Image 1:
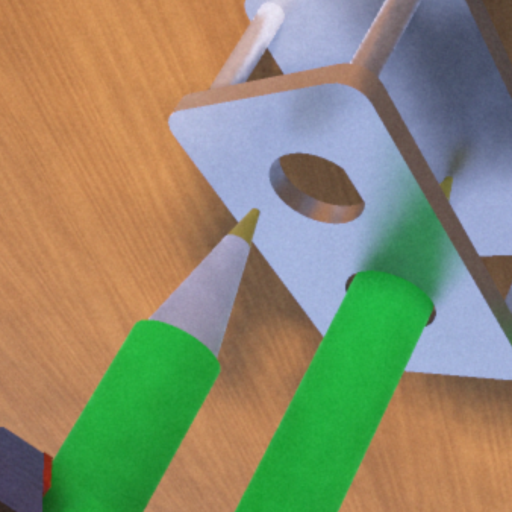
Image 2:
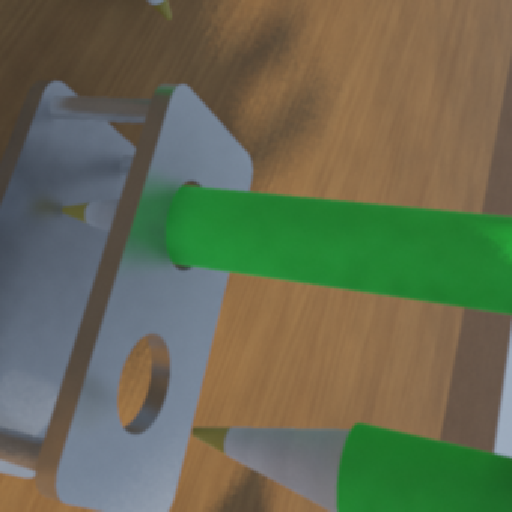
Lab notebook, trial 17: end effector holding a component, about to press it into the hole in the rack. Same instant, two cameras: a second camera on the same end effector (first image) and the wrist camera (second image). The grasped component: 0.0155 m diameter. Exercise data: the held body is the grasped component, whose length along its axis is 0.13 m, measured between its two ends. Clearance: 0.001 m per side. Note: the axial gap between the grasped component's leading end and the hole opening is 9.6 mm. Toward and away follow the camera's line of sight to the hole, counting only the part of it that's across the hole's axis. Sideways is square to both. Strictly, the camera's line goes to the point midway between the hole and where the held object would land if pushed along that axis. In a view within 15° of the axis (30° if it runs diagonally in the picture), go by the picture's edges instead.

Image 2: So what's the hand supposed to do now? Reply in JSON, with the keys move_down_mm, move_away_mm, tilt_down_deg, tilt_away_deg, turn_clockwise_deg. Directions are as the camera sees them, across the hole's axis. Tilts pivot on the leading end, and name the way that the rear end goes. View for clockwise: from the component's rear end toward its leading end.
{"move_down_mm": -5.8, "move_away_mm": -4.1, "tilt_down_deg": 0, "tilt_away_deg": 0, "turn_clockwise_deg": 0}
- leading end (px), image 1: (255, 210)
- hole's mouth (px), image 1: (316, 189)
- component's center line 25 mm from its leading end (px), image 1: (188, 328)
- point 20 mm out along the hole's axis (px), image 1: (266, 279)
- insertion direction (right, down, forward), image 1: [0.50, -0.80, 0.34]
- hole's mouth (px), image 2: (145, 383)
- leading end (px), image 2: (193, 431)
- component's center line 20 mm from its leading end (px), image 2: (298, 459)
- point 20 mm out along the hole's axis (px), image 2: (244, 406)
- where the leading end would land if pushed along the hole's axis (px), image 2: (148, 419)
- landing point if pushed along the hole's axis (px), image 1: (279, 169)
